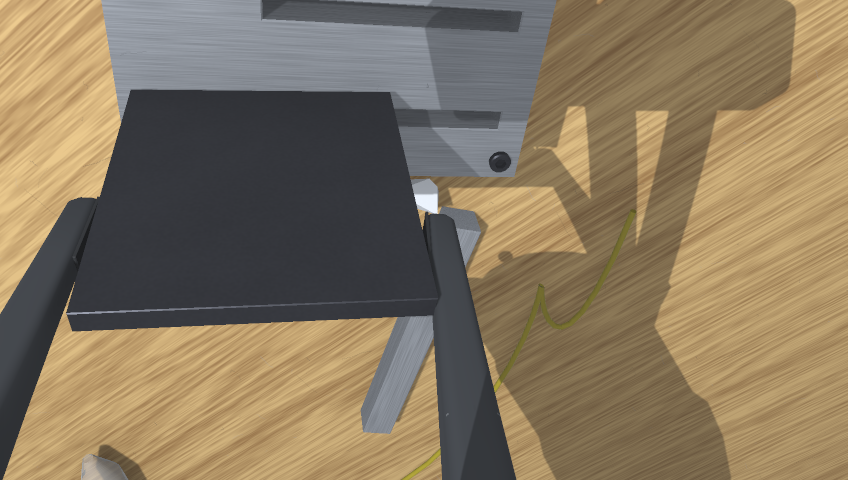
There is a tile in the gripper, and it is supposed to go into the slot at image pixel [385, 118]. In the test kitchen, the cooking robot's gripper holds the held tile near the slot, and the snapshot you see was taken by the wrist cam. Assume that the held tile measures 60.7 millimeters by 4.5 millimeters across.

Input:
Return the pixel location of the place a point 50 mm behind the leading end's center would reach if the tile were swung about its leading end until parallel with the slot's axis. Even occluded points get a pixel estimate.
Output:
(261, 226)

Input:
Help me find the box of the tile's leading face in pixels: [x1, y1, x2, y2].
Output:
[130, 89, 390, 107]

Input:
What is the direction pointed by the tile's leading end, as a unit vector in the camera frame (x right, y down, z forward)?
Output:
[-0.15, -0.66, 0.74]

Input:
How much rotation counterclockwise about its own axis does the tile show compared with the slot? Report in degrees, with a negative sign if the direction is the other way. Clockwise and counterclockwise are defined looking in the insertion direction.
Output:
1

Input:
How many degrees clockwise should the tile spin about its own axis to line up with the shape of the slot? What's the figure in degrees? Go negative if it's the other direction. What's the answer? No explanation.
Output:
1

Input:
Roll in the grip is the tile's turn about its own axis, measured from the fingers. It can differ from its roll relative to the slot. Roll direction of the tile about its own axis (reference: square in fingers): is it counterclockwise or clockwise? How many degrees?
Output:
0°

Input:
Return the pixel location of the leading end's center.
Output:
(264, 98)

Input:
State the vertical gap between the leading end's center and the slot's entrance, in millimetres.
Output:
3.4 mm

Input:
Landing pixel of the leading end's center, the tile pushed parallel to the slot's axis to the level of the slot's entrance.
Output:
(265, 91)

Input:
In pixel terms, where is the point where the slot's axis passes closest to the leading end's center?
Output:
(387, 124)

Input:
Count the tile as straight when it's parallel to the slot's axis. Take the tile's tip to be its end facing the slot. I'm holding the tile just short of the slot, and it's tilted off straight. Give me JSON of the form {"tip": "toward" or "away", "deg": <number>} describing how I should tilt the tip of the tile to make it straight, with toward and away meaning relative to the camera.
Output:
{"tip": "away", "deg": 2}

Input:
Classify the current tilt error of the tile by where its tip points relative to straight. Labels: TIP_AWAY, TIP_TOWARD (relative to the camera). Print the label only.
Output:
TIP_TOWARD

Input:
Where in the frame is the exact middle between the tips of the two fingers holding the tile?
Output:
(267, 213)

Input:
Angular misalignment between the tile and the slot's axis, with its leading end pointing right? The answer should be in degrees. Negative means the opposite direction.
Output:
0

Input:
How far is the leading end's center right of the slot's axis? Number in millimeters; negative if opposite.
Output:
-29.3

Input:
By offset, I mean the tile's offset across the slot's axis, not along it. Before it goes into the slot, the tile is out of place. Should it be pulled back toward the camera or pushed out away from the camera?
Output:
Pushed out
